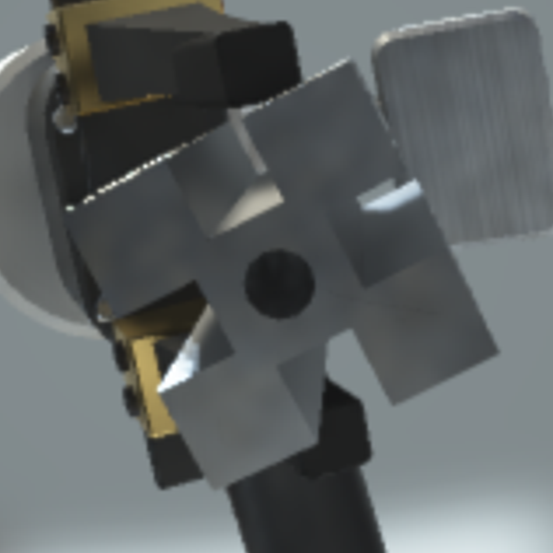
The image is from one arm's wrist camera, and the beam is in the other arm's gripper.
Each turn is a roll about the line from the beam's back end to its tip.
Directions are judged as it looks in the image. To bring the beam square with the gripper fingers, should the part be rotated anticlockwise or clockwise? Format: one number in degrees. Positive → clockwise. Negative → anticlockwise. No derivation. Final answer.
+17
